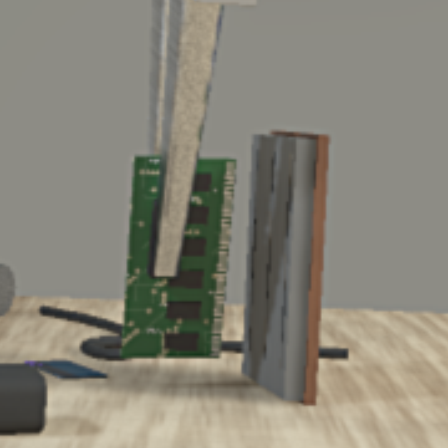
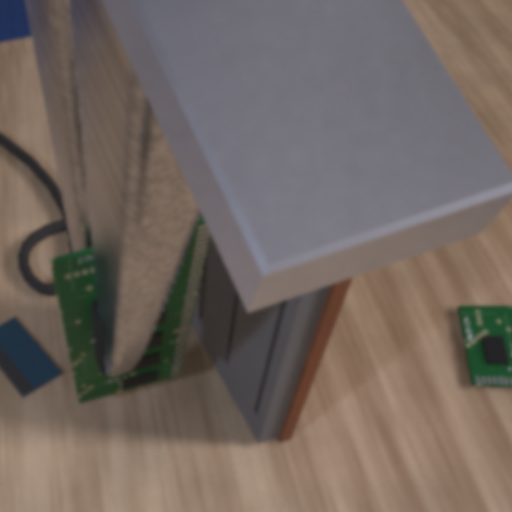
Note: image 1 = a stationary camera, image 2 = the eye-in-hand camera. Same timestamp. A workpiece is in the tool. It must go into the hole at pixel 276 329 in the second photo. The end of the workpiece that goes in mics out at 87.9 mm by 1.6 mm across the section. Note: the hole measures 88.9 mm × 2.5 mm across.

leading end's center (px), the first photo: x=227, y=260
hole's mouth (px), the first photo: x=286, y=262
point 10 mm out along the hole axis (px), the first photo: x=262, y=261
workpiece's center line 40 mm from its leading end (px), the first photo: x=132, y=258
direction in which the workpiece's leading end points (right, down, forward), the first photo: [0.98, 0.03, 0.20]
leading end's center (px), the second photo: x=192, y=313
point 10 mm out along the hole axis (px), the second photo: x=246, y=339
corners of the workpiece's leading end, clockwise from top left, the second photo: x=211, y=219, x=213, y=224, x=180, y=373, x=179, y=369
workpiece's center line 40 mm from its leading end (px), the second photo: x=73, y=347
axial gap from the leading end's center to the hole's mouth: 20.0 mm
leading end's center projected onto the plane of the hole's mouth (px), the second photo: x=250, y=294
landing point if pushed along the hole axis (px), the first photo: x=274, y=261
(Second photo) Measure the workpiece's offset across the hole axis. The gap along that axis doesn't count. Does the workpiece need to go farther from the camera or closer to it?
Closer to the camera, by 12.8 mm.
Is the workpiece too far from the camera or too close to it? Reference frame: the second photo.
Too far from the camera, by 12.8 mm.
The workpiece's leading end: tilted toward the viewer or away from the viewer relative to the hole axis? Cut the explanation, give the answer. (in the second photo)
toward
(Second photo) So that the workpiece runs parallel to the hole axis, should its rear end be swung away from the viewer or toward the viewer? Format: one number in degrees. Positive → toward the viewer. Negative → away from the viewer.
3
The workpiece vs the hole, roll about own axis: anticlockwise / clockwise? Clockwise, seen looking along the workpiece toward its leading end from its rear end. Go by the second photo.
clockwise
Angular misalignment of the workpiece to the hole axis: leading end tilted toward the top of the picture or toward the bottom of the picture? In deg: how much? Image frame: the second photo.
down, 3°
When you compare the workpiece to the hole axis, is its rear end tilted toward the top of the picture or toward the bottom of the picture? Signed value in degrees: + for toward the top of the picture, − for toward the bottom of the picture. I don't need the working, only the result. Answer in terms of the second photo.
3
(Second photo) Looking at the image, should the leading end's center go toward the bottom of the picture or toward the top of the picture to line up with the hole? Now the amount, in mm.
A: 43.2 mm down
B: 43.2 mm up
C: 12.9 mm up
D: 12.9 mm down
D
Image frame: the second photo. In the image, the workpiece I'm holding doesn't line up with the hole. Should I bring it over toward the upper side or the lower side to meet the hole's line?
lower
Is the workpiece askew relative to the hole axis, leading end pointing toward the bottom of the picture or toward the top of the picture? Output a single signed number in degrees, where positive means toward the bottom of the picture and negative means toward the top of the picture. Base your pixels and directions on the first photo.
0
